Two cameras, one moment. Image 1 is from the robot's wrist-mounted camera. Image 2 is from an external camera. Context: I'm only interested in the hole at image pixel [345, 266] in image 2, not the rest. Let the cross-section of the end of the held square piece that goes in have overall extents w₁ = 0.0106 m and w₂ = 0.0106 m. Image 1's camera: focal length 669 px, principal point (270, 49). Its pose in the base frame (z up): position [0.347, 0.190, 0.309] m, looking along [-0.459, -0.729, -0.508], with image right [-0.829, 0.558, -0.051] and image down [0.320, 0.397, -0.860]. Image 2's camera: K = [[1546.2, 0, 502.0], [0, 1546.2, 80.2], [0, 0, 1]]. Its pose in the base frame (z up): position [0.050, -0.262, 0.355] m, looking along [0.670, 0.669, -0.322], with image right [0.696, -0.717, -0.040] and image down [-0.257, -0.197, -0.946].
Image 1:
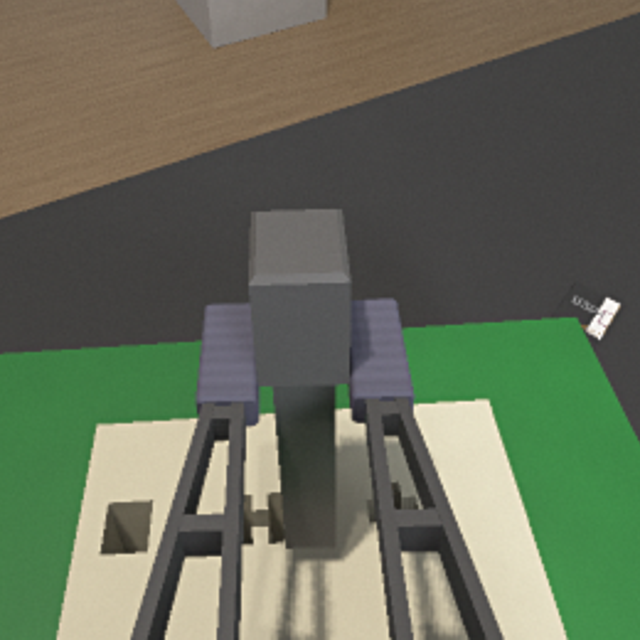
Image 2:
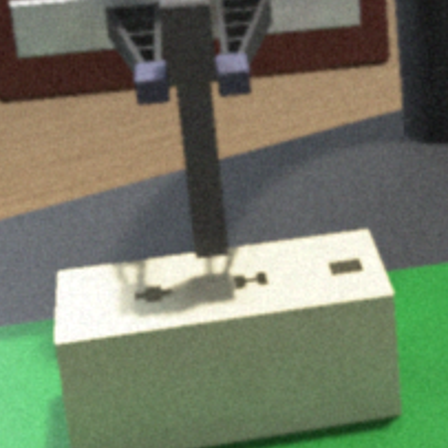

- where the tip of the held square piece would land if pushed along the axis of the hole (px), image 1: (310, 541)
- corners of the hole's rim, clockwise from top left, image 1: (108, 503), (153, 500), (147, 552), (99, 555)
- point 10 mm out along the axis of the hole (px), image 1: (120, 504)
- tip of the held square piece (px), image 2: (211, 250)
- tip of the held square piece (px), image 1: (309, 519)
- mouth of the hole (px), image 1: (127, 526)

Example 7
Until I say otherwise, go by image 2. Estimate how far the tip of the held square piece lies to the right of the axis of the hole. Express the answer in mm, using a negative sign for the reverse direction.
-42

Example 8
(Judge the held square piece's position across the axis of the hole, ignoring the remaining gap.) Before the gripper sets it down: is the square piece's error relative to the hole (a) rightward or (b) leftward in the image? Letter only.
b
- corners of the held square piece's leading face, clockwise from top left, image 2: (194, 245), (227, 241), (229, 255), (195, 259)
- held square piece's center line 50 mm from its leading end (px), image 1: (303, 380)
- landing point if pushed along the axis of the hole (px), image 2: (214, 277)
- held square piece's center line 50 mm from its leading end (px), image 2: (195, 105)
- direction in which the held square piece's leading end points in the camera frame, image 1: [0.05, 0.86, 0.51]
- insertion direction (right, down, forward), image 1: [0.05, 0.86, 0.51]

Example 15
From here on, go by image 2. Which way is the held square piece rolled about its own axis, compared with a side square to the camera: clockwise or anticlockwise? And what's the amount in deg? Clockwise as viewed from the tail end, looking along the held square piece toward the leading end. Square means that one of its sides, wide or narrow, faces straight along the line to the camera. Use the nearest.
Hard to tell from this view: probably between 10° clockwise and 21° anticlockwise. A closer look or another angle would help.
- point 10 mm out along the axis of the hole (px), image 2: (343, 238)

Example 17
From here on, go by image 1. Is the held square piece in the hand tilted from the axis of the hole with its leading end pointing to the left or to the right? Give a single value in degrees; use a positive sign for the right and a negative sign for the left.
0

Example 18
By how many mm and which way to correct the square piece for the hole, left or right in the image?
40 mm left
